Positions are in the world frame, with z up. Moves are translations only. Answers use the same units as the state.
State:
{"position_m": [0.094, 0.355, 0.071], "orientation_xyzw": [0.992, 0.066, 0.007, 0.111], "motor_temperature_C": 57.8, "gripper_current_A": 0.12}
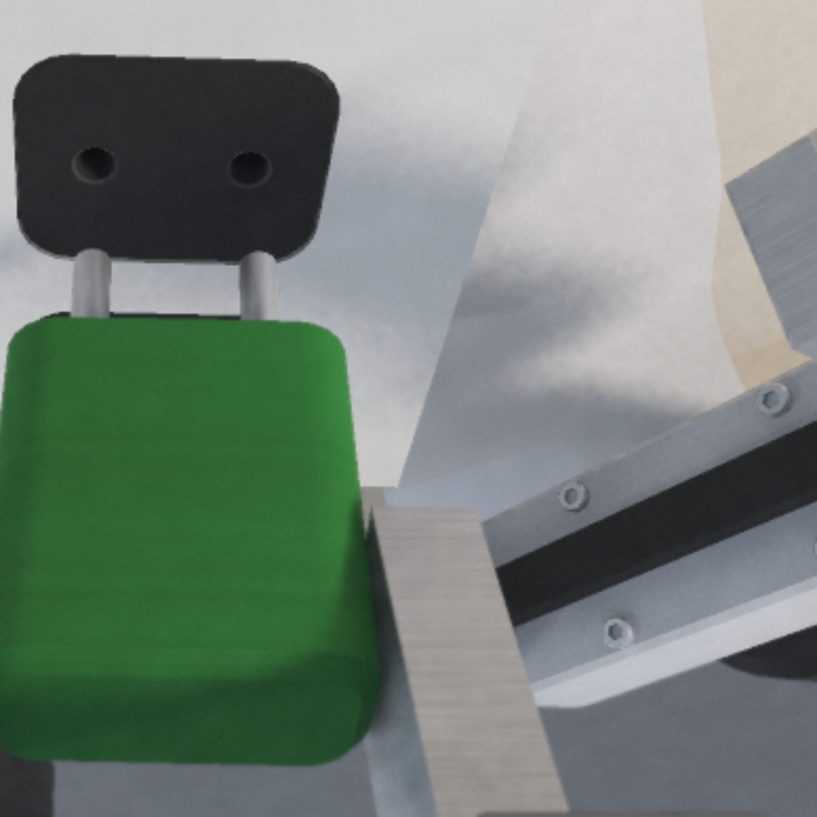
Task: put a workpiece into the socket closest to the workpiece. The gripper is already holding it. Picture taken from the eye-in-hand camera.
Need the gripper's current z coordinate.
0.071 m
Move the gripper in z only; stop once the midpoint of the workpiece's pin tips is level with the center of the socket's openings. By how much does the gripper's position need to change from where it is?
[0.000, 0.000, -0.017]
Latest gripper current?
0.12 A
